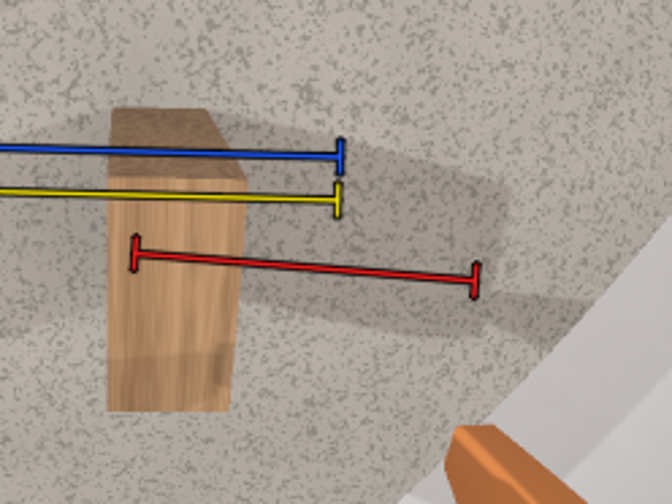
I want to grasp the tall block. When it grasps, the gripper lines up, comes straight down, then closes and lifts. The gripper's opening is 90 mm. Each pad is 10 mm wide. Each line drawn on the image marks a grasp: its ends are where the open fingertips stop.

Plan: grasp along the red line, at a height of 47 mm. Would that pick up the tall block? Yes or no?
No
